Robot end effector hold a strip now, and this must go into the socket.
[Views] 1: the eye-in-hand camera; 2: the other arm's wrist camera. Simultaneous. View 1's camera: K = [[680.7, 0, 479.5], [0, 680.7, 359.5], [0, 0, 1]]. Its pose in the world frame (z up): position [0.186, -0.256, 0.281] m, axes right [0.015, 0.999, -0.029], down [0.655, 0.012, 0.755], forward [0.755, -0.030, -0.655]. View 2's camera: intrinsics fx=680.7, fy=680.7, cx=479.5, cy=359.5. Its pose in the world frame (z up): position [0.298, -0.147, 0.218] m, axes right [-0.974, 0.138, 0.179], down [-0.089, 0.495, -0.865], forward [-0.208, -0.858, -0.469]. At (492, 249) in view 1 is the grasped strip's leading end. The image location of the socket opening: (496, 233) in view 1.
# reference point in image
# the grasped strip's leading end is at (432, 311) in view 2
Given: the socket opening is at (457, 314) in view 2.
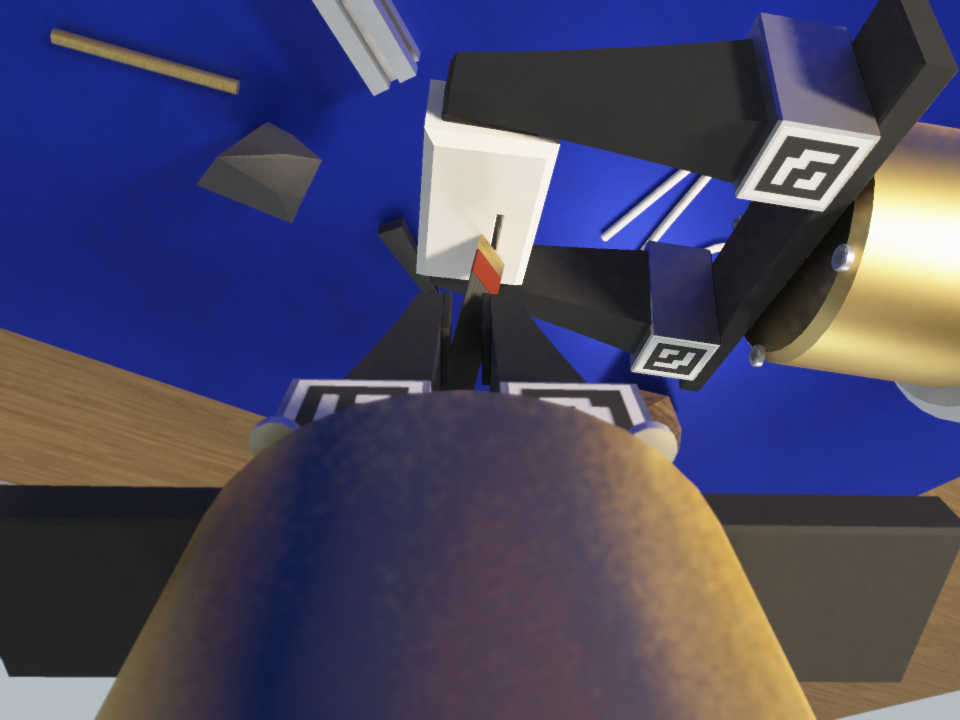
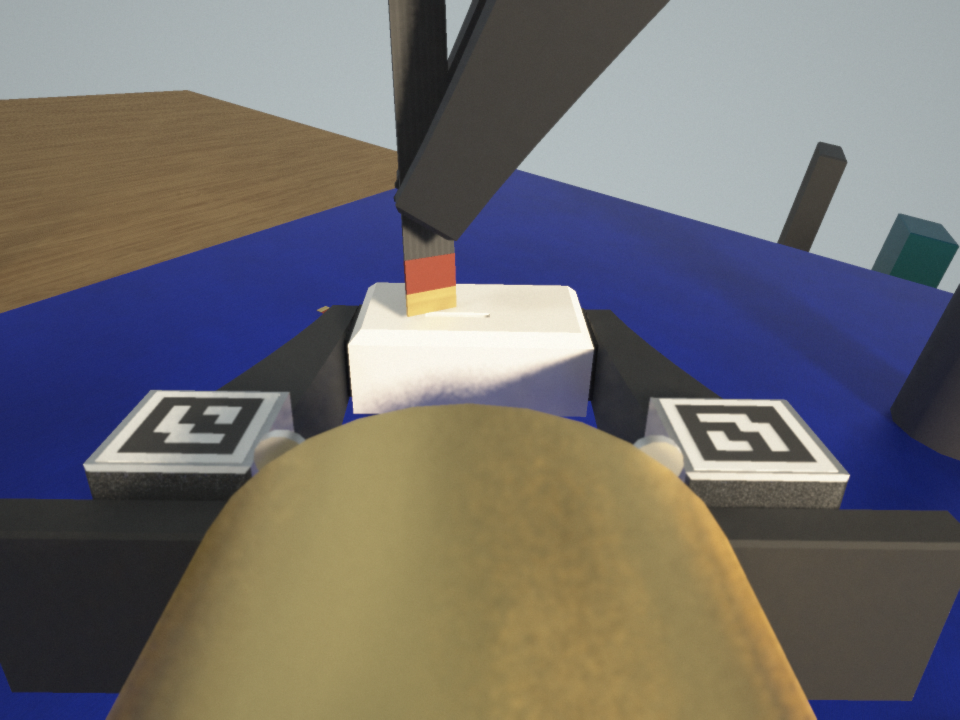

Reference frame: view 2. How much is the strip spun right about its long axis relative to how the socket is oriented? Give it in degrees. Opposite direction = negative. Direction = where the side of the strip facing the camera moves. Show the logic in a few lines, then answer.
Across its leading end, its midline runs from (407, 316) to (455, 306)
Matched to the socket, that would run from (403, 312) to (460, 310)
So it's rolled about 36° right
Answer: 36
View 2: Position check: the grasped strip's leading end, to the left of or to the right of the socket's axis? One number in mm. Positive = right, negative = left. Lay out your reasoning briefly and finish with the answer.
Leading end at (432, 311), socket at (457, 314)
Gap along the axis ≈ 0.5 mm
Pushed straight in, it lands at (432, 314)
Its miss has a component of 25.6 px left
Scale that way ≈ 5.53 px/mm
Offset = 25.6 / 5.53 = 4.6 mm
Answer: -4.6
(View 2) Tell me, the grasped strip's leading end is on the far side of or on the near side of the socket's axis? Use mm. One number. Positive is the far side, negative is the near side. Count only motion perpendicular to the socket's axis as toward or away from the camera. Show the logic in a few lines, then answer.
View 2: leading end at (432, 311), socket at (457, 314)
View 1: leading end at (492, 249), socket at (496, 233)
Let g be the gap along the axis, d the offset away from view 2's camera, and s the offset to the right in view 2
s ≈ -4.6 mm
In view 2 it looks 0.5 mm out along the axis: 0.91 g + 0.42 d + 0.01 s = 0.5
In view 1 it looks -0.6 mm across the axis (right is positive): -1.0 d + 0.07 s = -0.6
Solving: g = 0.5 mm, d = 0.3 mm
Answer: 0.3
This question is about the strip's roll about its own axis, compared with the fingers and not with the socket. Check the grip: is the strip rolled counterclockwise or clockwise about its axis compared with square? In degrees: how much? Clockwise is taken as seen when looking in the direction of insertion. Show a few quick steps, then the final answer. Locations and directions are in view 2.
Across its leading end, its midline runs from (407, 316) to (455, 306)
Square in the fingers, that would run from (403, 312) to (460, 310)
So it's rolled about 31° counterclockwise
Answer: counterclockwise, 31 deg
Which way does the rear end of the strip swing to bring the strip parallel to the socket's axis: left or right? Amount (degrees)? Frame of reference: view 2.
right, 2 deg
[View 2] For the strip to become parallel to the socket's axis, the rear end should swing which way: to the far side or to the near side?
near side
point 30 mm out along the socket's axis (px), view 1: (491, 353)
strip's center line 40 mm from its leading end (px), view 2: (420, 71)
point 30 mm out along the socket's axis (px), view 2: (458, 144)
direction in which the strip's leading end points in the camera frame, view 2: [0.02, 0.94, 0.34]
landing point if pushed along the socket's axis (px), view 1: (493, 248)
